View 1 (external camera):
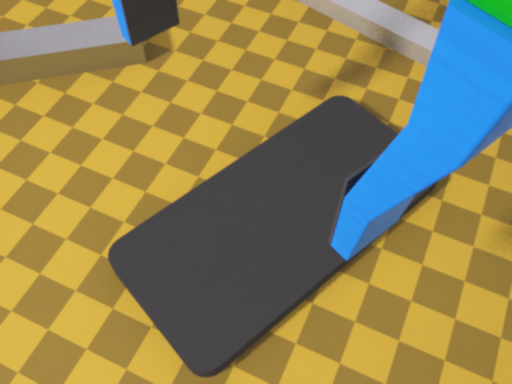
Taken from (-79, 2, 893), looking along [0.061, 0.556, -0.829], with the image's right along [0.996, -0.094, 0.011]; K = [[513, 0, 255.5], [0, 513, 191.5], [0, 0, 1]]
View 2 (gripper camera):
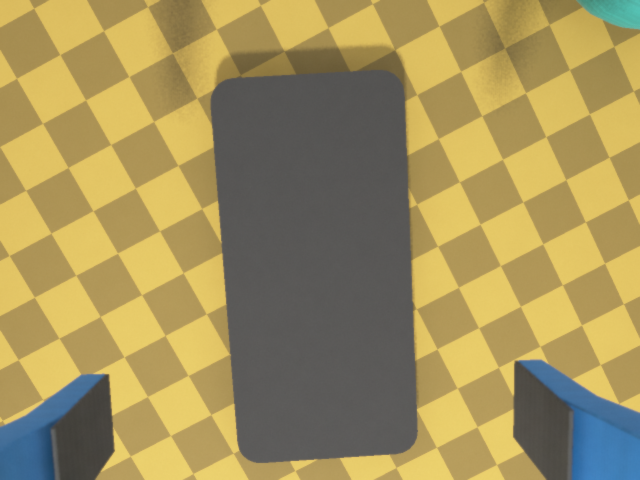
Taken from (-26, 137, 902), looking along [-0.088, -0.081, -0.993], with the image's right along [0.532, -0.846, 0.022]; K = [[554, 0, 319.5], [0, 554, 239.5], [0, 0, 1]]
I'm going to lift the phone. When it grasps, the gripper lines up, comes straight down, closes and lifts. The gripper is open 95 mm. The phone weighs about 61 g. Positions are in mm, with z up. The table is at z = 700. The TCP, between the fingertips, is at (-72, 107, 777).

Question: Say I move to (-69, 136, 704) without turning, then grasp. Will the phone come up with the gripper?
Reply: No
